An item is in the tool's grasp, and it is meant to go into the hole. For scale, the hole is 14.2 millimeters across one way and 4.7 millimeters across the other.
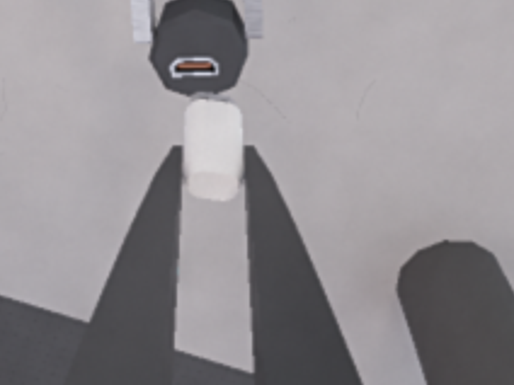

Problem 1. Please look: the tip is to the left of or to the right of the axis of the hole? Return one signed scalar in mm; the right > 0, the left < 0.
7

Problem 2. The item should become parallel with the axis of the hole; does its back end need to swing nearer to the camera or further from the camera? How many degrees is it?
nearer, 2 degrees

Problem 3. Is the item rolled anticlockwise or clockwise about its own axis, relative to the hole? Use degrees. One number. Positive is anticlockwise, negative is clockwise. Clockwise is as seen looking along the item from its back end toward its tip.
-12

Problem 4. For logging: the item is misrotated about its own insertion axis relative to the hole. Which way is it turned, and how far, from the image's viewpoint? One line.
clockwise 12 degrees

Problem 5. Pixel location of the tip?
(213, 99)

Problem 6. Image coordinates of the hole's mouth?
(194, 66)

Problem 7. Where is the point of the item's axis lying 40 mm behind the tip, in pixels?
(213, 178)

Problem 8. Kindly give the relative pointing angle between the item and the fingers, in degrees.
0 degrees

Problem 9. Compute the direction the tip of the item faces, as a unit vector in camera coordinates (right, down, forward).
[0.00, -0.45, 0.89]

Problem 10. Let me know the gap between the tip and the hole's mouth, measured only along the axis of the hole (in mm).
26 mm

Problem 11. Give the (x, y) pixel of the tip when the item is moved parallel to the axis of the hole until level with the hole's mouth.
(215, 64)

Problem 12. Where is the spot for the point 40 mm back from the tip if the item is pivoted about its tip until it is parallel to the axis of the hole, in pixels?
(209, 174)
